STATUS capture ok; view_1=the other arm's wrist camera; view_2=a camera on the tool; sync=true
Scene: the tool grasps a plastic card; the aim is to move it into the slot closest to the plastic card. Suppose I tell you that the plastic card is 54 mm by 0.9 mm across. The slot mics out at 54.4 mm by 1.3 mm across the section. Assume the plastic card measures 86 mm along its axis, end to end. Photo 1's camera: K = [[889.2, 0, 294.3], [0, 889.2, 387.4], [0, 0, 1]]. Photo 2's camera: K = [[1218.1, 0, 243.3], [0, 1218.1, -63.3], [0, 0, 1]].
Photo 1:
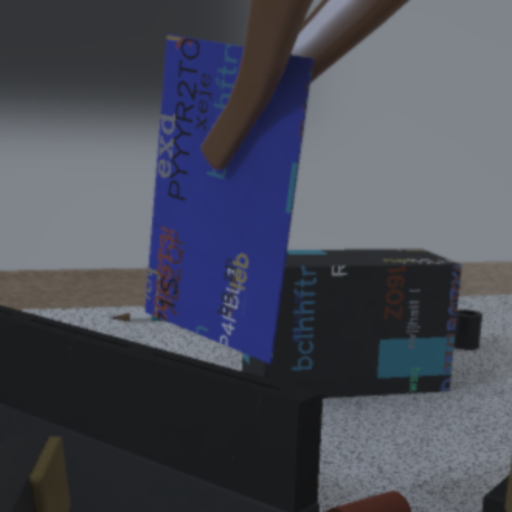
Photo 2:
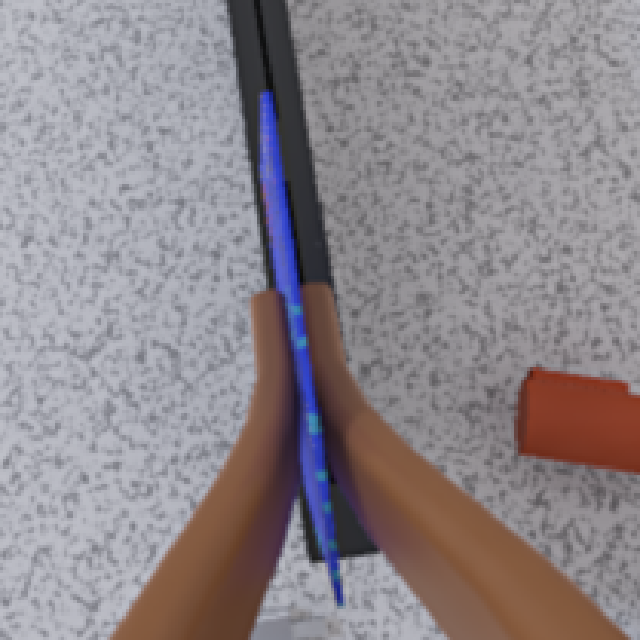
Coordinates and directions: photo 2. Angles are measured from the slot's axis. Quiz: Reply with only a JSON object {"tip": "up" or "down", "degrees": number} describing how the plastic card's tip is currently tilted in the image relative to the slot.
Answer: {"tip": "up", "degrees": 6}

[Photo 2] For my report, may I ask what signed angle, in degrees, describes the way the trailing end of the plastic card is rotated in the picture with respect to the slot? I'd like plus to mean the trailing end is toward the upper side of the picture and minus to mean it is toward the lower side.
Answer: -6°

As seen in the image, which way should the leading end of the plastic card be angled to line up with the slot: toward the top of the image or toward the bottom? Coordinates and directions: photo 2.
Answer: bottom

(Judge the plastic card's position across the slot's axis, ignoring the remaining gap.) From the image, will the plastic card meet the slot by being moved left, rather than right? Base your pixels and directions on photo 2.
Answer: No

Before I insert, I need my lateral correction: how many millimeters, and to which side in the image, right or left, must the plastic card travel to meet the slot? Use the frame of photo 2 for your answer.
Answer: 4.1 mm, right

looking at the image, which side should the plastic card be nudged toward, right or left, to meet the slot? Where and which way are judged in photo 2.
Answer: right

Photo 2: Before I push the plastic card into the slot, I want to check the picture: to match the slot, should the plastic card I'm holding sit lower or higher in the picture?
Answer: higher

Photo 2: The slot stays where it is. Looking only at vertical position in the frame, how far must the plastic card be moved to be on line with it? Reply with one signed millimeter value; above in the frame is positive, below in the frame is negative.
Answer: +0.8 mm

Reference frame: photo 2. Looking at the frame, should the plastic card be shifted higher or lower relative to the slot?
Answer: Higher

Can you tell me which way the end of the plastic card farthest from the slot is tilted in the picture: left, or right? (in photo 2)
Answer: Right
